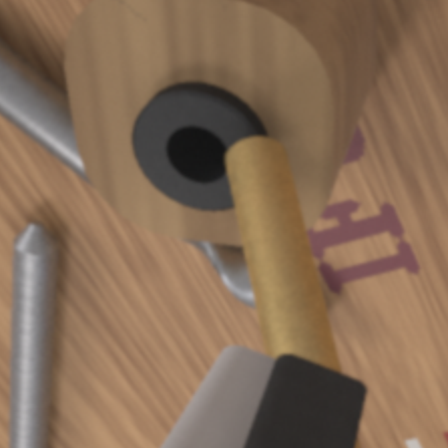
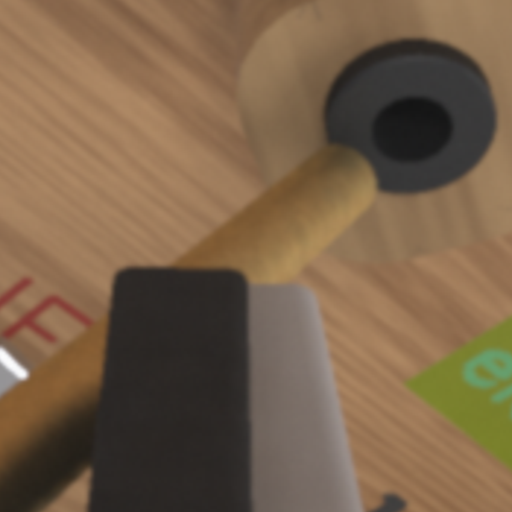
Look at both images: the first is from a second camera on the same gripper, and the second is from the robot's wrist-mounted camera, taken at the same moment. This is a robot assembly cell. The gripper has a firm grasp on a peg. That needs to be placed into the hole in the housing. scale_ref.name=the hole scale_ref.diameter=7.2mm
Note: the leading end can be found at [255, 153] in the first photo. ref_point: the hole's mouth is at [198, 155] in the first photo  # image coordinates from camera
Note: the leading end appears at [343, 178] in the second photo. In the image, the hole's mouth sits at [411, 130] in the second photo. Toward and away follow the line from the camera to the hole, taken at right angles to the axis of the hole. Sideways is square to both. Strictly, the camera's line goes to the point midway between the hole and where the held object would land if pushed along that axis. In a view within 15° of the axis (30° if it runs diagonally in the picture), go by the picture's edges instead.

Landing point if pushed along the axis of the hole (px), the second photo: [342, 167]

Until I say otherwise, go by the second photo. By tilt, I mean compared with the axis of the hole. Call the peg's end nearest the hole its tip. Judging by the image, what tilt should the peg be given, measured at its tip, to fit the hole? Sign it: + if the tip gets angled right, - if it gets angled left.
-25°

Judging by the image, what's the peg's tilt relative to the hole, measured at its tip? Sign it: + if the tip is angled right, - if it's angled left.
25°
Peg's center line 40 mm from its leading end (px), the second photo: [88, 395]
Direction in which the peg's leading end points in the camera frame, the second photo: [0.48, -0.31, 0.82]
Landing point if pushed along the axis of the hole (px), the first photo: [258, 147]
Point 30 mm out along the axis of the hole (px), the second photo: [464, 385]

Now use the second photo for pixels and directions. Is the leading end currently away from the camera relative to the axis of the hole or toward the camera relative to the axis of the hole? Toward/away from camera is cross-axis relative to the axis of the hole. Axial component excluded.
Away

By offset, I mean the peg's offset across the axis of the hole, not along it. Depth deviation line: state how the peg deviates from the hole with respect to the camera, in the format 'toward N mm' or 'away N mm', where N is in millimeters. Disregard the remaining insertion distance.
away 2.9 mm

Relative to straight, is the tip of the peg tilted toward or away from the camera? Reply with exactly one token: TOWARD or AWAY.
AWAY

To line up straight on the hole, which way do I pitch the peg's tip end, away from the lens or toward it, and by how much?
Toward the lens, 20°

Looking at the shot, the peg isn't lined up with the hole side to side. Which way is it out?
Left

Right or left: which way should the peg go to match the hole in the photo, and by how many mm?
Right, 6.6 mm
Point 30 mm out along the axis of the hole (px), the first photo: [91, 308]
